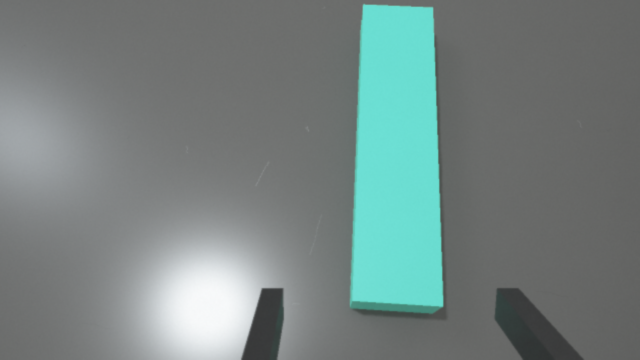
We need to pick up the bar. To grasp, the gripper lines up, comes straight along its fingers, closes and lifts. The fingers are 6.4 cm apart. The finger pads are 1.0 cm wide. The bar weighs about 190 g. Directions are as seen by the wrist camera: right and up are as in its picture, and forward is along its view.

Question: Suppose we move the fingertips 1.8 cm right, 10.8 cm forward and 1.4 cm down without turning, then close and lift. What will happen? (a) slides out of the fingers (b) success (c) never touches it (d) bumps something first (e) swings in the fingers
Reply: b
